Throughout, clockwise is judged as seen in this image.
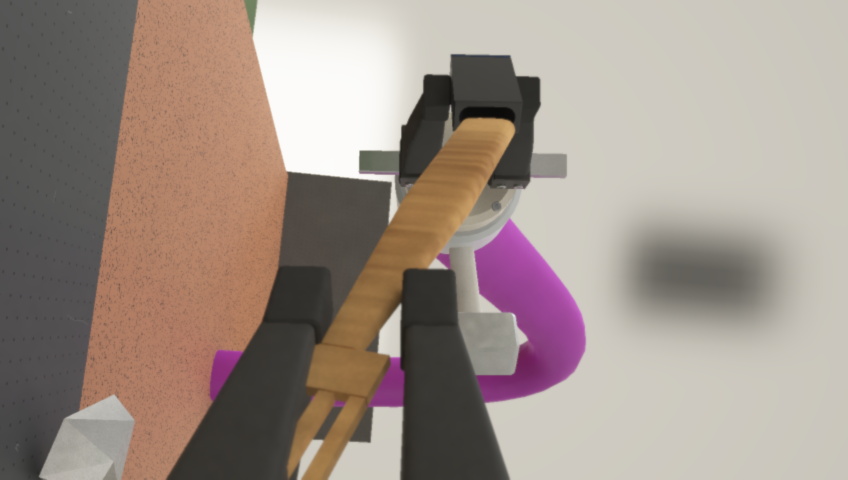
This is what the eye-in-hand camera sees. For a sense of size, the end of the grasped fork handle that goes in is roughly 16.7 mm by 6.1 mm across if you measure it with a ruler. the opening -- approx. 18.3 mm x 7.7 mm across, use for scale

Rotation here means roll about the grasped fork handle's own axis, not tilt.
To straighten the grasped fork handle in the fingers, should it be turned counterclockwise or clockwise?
clockwise

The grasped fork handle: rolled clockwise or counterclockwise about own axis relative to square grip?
counterclockwise
